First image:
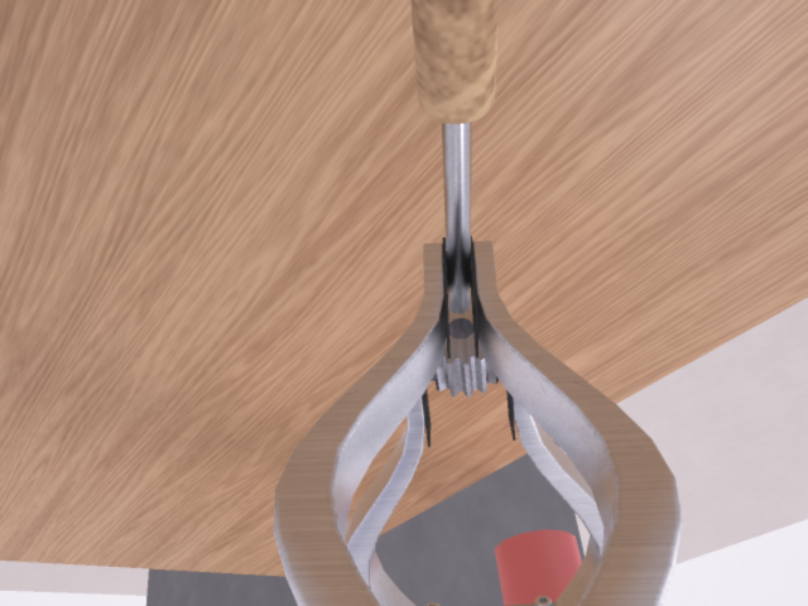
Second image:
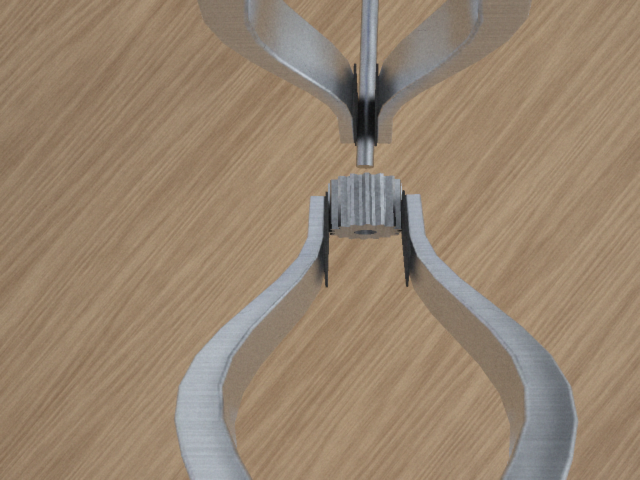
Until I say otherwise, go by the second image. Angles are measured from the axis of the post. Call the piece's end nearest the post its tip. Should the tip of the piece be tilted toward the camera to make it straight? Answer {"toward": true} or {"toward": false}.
{"toward": true}
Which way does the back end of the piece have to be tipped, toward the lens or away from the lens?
Away from the lens
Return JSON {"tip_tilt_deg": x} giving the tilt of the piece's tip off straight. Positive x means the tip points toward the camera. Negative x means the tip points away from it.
{"tip_tilt_deg": -6}
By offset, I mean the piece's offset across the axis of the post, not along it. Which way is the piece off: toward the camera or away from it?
Toward the camera, 3.3 mm.
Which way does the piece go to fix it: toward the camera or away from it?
Away from the camera, 3.3 mm.
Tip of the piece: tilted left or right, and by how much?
Left by 3°
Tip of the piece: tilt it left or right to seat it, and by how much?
Right by 3°
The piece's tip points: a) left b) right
a
